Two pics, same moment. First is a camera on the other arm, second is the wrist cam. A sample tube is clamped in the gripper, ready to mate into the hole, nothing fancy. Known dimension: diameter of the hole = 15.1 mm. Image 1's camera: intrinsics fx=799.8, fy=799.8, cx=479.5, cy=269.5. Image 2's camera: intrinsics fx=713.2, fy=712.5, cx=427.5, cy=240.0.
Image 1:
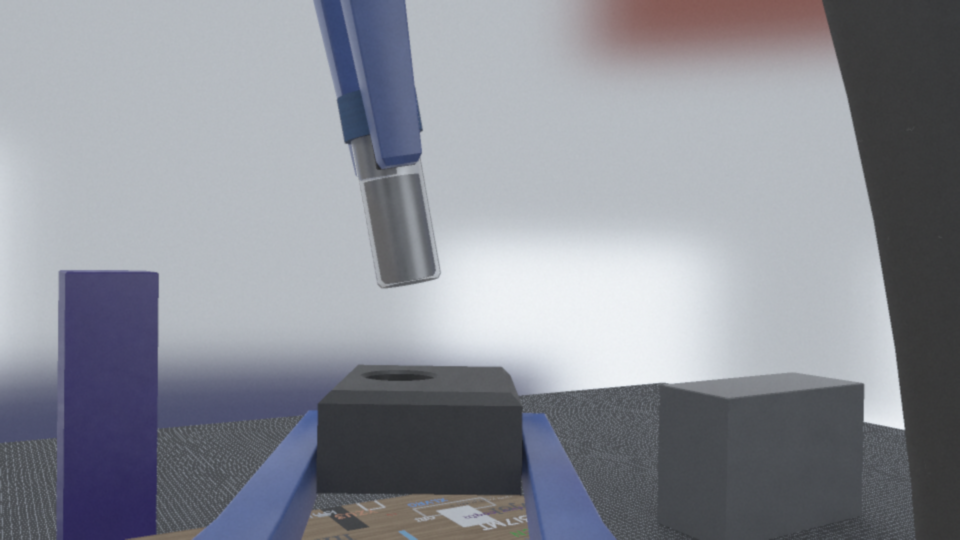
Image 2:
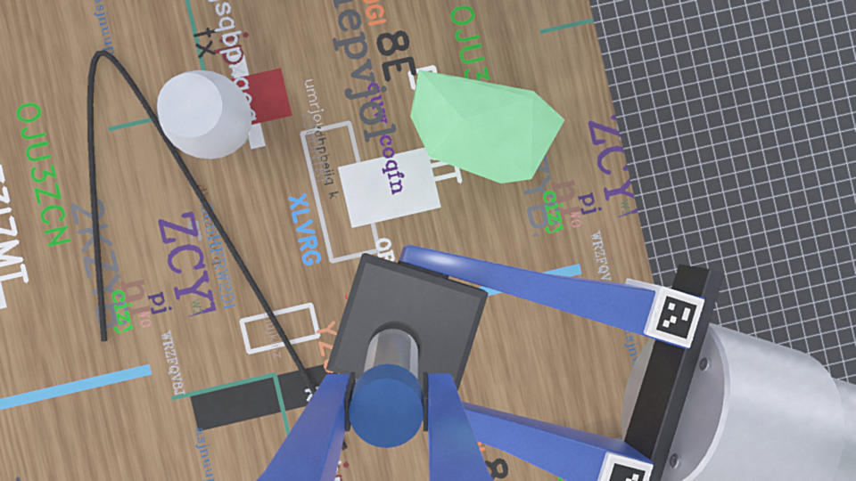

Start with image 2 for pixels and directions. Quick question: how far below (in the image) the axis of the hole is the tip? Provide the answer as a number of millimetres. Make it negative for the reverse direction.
-2

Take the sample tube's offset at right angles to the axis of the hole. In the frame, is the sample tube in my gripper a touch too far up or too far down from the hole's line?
up

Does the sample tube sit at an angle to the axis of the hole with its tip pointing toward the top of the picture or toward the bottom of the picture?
Up

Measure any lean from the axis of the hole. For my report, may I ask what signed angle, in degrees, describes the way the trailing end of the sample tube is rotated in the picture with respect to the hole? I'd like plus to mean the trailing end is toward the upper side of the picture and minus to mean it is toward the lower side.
-11.2°
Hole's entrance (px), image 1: (399, 375)
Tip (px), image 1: (410, 283)
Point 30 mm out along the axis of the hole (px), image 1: (402, 234)
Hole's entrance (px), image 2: (395, 347)
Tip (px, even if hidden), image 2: (393, 351)
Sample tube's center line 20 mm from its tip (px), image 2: (390, 378)
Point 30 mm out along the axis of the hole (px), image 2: (392, 364)
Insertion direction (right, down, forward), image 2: [-0.02, 0.00, 1.00]
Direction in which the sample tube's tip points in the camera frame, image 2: [-0.01, -0.19, 0.98]
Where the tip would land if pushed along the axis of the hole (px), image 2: (395, 341)
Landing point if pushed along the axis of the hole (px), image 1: (408, 374)

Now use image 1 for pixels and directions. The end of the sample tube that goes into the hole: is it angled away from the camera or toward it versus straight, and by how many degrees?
Away from the camera, 2.1°
